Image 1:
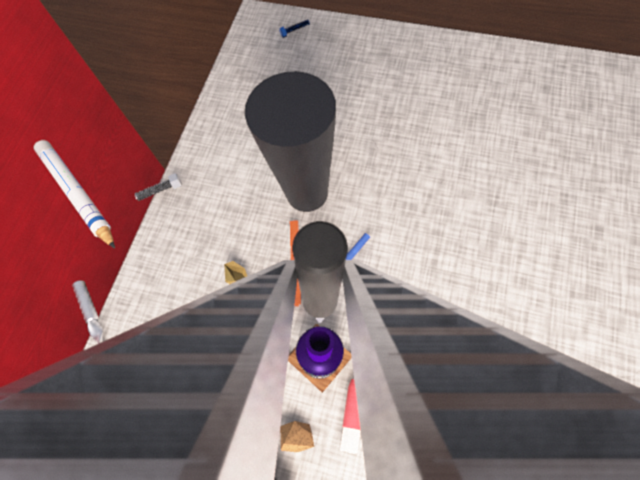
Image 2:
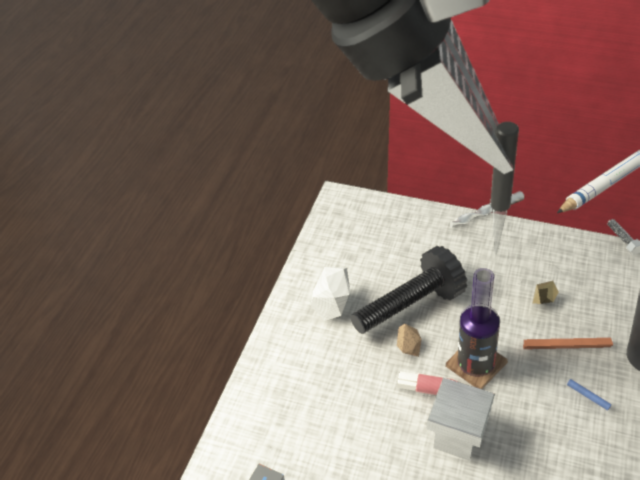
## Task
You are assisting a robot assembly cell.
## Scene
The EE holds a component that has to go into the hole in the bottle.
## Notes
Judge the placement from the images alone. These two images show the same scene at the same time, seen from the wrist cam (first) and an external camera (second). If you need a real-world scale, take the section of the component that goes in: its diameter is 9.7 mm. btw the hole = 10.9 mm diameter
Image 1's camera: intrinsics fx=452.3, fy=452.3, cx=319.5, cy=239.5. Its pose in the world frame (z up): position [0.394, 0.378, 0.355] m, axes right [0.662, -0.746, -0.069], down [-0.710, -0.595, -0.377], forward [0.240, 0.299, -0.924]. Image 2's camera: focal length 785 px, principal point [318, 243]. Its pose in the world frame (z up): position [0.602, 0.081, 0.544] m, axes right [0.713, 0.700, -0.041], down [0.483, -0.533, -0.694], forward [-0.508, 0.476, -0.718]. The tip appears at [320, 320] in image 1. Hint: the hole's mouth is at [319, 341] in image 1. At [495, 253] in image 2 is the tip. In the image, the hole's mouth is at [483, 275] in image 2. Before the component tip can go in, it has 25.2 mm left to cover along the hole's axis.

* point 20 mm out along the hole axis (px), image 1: [319, 336]
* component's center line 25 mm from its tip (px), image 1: [320, 311]
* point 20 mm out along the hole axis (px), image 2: [485, 258]
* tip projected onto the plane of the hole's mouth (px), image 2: [493, 275]
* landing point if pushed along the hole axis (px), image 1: [320, 328]
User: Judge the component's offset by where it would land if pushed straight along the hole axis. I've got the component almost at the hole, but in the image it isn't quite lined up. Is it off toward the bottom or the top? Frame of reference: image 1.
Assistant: top
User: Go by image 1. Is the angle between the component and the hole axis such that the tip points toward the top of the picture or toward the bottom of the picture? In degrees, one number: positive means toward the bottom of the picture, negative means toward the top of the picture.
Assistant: 0
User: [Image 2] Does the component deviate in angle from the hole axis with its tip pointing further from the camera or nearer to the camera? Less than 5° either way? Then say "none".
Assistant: none
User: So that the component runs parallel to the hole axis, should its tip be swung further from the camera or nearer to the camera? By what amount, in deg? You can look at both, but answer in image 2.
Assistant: 0°
